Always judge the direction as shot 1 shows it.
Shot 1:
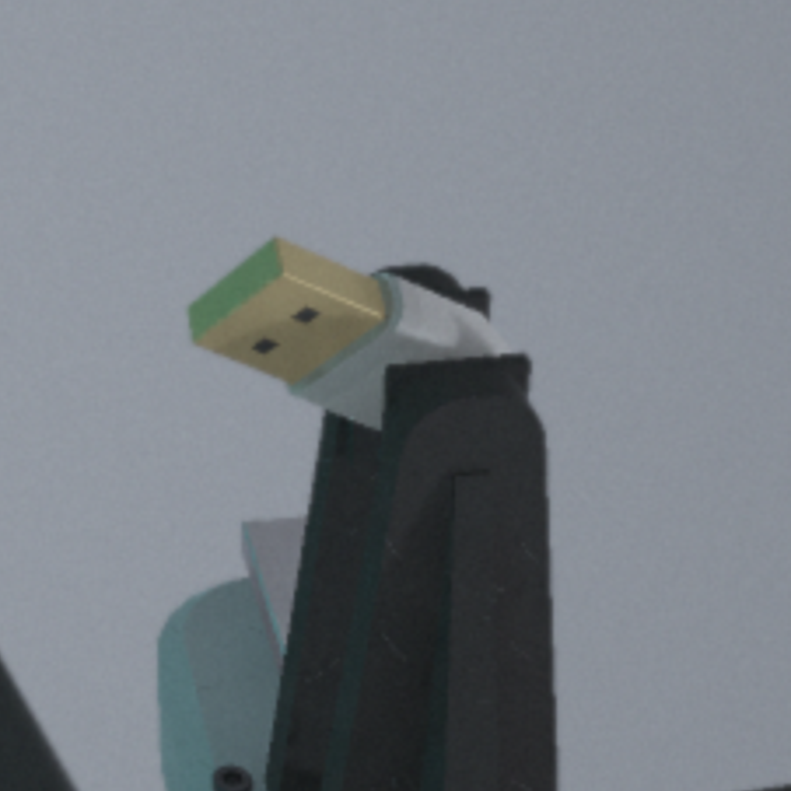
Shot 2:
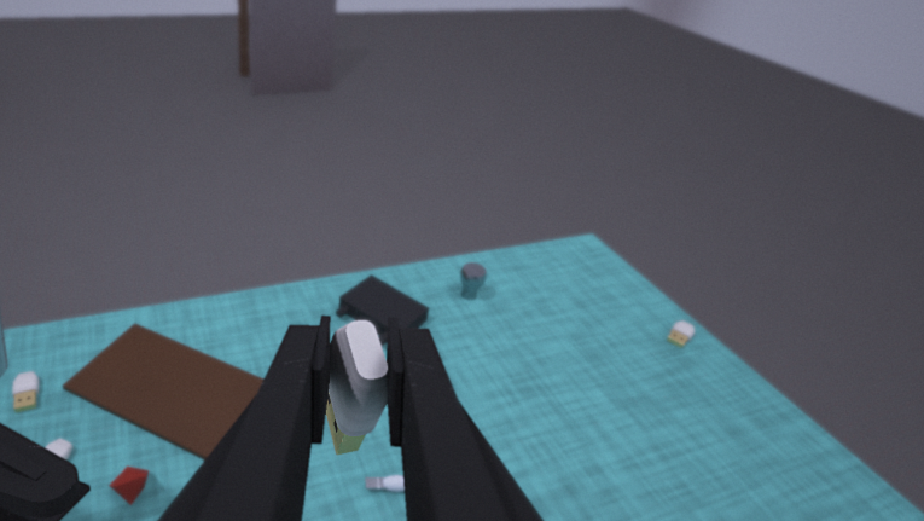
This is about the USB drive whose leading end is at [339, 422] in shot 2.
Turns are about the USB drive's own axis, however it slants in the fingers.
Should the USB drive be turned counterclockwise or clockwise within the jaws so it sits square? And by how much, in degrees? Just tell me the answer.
17 deg counterclockwise
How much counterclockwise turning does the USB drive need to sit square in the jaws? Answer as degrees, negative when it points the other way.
17
